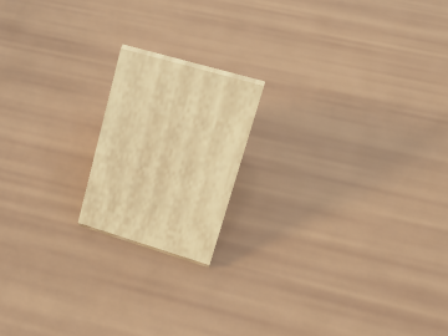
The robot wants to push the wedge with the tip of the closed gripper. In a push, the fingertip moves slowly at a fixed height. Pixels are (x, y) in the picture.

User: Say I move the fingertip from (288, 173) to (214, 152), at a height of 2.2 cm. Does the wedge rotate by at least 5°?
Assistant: No
